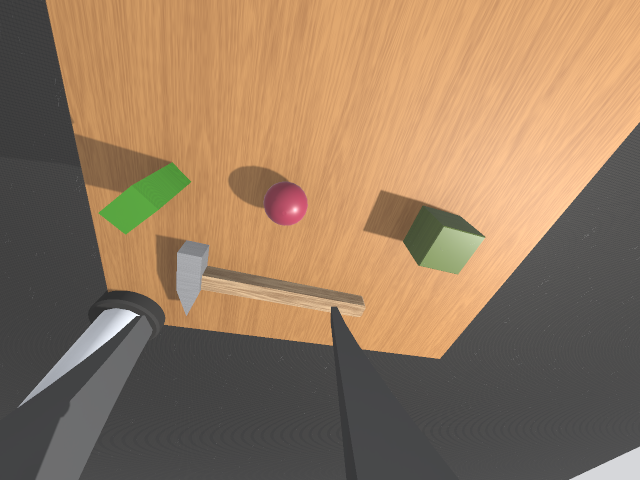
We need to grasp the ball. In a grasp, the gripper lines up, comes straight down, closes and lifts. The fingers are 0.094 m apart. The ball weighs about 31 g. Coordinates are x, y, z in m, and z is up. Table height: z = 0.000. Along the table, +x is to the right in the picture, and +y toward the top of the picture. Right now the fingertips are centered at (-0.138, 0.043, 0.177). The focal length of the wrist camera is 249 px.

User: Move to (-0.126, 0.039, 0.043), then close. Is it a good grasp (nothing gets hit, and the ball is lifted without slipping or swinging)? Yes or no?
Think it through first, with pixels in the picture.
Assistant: Open fingertips: (234, 215) and (329, 212)
Their height above the table: 0.043 m
Way in: clear.
The fingers overlap it by 0.003 m from their tips.
They meet a corner or a slope.
That's too steep for friction to hold.
Answer: No

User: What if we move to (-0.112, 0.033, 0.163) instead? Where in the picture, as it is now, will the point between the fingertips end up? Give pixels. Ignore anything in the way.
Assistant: (292, 309)

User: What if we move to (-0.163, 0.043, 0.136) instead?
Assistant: (215, 270)

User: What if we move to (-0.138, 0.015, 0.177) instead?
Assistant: (249, 351)

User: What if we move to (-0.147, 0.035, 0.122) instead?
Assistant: (245, 267)
